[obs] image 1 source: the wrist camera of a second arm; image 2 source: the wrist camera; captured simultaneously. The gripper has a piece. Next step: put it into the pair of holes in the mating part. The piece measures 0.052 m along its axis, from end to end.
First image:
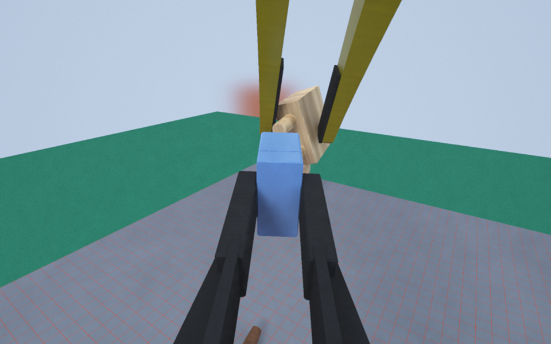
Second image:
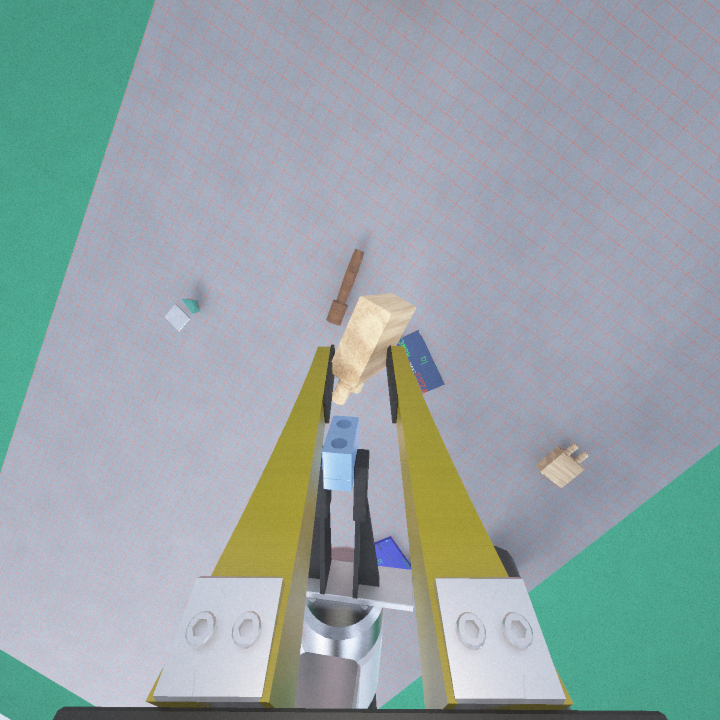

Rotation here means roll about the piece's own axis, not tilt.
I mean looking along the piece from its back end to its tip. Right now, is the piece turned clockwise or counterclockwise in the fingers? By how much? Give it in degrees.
Clockwise, 28 deg
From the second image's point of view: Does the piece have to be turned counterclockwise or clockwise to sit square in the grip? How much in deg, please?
Counterclockwise, 28 deg
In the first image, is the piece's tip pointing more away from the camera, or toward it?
Toward
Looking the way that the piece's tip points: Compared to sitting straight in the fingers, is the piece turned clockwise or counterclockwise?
Clockwise
